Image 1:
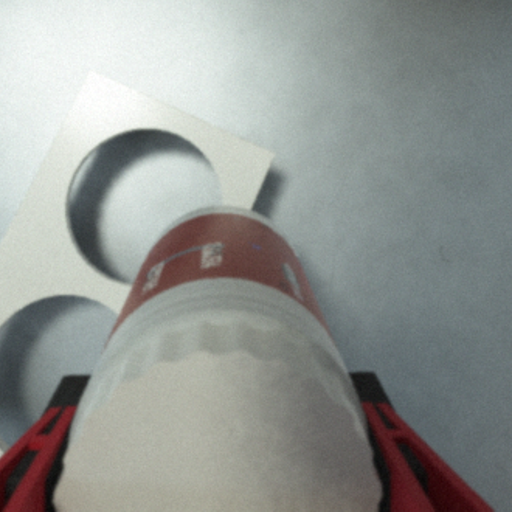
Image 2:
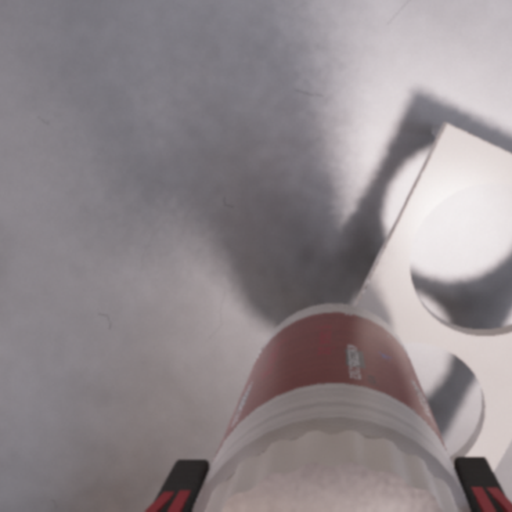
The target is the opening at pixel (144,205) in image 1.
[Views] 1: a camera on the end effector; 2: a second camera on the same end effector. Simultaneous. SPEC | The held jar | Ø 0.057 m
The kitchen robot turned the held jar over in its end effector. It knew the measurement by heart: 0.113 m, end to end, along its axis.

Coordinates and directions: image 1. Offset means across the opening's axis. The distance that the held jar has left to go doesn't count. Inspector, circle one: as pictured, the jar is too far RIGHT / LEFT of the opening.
Right

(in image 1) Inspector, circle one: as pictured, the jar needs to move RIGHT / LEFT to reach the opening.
Left

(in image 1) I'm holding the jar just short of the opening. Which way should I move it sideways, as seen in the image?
Left.

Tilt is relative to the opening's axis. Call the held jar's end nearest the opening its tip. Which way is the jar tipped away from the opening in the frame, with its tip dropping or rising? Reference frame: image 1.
rising

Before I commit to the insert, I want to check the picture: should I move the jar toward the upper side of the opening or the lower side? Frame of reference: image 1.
Move it toward the upper side in the picture.

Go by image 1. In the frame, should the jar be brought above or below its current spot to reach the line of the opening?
Above
